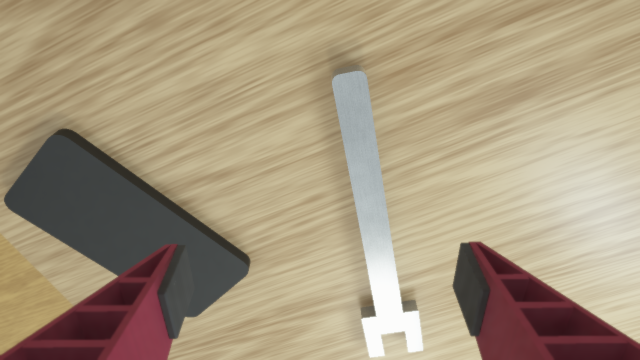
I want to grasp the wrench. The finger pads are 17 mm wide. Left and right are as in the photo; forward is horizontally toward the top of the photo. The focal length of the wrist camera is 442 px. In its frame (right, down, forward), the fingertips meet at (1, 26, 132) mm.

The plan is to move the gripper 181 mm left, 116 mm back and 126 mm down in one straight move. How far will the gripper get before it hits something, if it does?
All the way
